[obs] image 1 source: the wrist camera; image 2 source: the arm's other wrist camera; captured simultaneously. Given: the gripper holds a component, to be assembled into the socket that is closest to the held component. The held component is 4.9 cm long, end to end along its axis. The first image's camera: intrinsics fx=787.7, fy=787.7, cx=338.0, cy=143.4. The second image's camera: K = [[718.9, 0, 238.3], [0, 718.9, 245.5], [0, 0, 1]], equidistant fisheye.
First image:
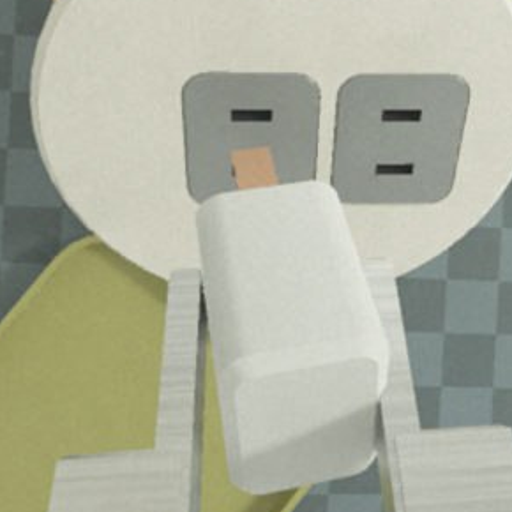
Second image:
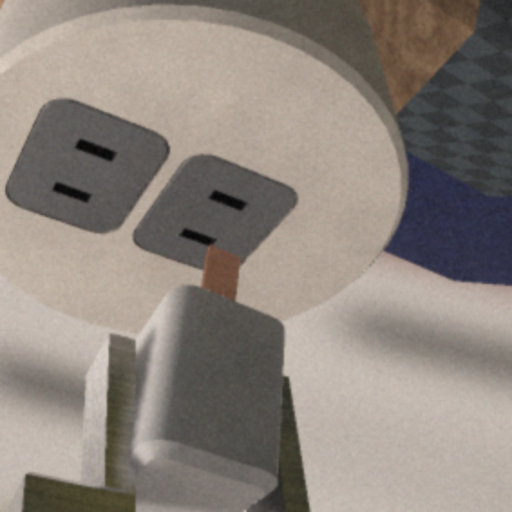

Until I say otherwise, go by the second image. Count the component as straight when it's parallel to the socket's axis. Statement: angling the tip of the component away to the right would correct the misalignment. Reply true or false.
false

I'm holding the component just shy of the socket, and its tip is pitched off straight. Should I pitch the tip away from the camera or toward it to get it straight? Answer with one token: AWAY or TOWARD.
TOWARD

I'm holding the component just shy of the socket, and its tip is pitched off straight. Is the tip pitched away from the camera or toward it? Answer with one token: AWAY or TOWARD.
AWAY

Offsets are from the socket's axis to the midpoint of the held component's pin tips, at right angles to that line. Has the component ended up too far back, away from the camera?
Yes

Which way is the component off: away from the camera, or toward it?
away

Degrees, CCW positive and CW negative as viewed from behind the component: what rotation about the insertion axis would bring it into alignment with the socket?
-3°

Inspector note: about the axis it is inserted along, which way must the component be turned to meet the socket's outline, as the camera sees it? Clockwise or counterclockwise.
clockwise

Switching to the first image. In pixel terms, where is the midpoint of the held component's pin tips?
(251,178)

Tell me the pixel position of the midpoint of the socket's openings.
(251,143)

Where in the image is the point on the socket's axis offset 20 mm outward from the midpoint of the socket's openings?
(252,213)

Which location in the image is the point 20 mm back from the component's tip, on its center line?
(270,262)

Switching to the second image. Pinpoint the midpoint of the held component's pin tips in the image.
(209,272)

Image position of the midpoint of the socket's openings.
(212,219)

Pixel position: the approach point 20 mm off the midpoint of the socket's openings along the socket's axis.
(212,300)

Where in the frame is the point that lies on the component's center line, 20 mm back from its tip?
(197,354)

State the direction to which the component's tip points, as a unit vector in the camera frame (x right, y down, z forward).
[0.08, -0.69, 0.72]

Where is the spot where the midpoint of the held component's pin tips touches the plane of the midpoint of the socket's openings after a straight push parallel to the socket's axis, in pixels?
(209,223)

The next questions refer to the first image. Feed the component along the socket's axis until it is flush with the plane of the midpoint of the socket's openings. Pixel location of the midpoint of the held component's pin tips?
(251,137)
